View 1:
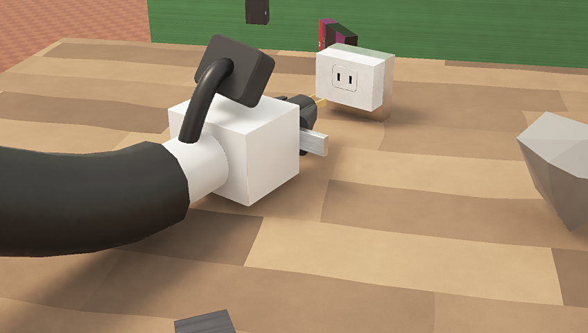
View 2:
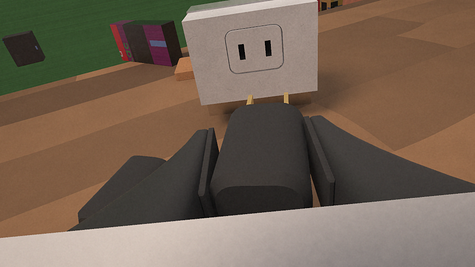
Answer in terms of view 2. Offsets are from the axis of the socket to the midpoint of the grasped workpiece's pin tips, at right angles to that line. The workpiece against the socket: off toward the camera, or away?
away
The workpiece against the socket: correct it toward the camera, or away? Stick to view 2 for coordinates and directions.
toward the camera
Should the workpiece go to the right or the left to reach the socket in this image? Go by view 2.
The left
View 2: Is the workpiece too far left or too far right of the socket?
right
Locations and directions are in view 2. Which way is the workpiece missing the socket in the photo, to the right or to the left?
It's missing it to the right.
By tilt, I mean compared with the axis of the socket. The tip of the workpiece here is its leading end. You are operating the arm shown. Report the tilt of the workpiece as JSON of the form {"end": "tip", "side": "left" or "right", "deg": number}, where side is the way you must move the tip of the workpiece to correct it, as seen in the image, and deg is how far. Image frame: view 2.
{"end": "tip", "side": "left", "deg": 7.5}
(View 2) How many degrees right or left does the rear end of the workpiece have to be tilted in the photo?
7.5° right.
